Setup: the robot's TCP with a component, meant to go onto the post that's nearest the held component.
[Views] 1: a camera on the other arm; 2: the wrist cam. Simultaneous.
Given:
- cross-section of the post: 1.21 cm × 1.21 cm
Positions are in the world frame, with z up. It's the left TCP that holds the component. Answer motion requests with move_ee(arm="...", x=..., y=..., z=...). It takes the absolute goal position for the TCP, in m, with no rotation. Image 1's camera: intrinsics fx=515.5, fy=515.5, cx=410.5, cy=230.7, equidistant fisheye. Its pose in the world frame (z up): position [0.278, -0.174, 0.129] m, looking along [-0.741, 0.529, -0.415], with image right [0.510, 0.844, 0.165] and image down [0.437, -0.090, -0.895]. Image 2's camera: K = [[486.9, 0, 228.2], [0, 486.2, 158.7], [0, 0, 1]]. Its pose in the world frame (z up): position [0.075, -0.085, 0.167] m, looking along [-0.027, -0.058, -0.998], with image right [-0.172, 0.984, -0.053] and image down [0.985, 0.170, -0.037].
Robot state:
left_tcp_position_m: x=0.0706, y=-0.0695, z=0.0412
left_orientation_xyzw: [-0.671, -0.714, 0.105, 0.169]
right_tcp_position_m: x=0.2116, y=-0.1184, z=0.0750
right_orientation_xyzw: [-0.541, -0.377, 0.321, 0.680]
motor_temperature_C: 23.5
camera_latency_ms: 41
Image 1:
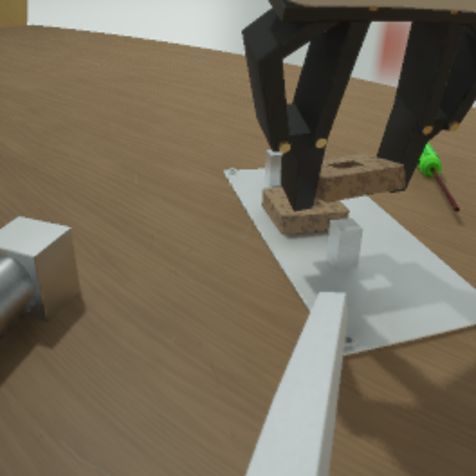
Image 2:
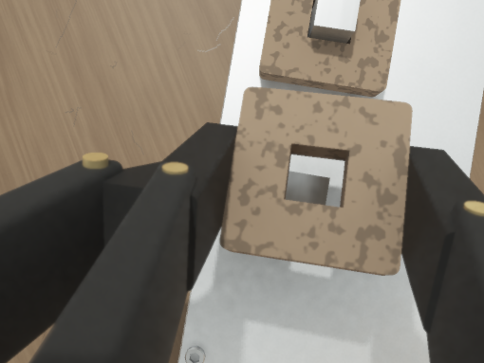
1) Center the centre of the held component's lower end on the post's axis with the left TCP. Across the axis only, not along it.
move_ee(arm="left", x=0.0741, y=-0.0692, z=0.0412)
